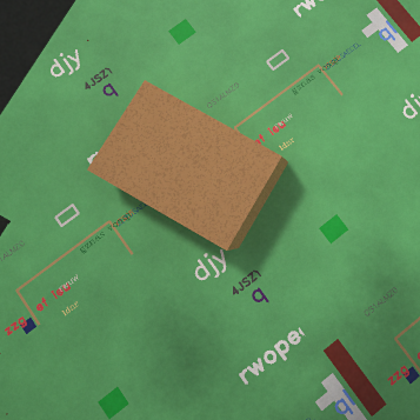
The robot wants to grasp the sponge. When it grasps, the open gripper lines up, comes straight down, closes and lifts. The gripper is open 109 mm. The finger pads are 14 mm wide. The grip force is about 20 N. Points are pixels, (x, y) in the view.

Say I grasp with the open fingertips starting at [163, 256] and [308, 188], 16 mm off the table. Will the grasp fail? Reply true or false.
true
